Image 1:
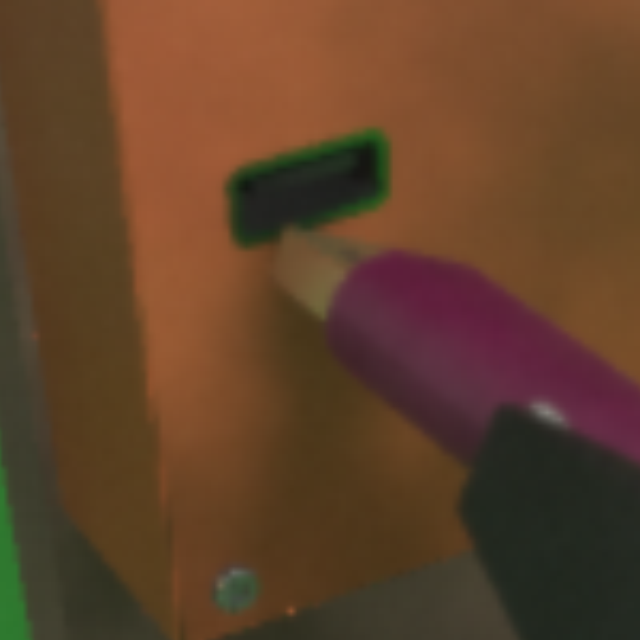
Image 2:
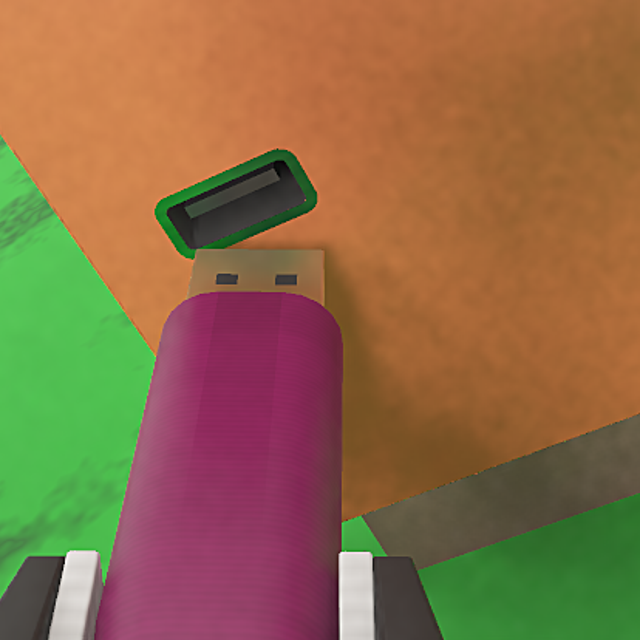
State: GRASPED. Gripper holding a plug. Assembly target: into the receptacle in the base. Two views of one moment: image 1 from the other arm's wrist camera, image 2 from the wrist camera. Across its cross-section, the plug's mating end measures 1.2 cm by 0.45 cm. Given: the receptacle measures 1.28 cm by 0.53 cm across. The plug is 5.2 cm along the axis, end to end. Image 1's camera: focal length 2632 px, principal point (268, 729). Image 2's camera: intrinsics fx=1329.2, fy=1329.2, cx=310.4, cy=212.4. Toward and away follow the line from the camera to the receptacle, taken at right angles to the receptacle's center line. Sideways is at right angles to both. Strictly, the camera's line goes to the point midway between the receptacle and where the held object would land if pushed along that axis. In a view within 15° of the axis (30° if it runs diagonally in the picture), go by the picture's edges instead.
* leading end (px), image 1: (337, 263)
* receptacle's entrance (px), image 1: (309, 188)
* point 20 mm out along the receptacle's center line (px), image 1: (426, 286)
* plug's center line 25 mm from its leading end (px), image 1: (490, 379)
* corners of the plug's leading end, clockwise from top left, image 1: (284, 224), (406, 249), (389, 300), (267, 277)
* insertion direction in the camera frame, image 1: [-0.44, -0.53, 0.73]
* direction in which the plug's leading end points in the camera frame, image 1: [-0.44, -0.48, 0.76]
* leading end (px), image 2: (260, 268)
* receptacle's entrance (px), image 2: (235, 205)
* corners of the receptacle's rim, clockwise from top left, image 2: (163, 209), (283, 156), (308, 200), (190, 251)
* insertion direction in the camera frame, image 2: [0.01, -0.51, 0.86]
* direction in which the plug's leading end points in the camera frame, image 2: [0.03, -0.47, 0.88]
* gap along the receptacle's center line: 4.1 mm
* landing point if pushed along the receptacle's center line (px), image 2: (262, 245)
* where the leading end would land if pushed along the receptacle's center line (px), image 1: (315, 243)
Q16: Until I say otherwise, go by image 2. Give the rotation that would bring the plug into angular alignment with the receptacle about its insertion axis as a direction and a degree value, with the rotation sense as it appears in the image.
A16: anticlockwise 26 deg
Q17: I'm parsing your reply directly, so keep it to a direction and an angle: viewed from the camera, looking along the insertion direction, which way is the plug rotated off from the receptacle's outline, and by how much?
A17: clockwise 26°
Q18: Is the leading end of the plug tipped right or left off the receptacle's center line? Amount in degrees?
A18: right, 1°
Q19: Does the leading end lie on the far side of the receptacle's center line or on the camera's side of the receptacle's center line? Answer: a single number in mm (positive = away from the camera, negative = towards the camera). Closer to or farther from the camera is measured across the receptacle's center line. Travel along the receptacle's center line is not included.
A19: 4.2
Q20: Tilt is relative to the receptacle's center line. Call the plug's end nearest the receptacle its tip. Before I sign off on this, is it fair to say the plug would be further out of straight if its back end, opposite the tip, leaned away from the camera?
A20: No
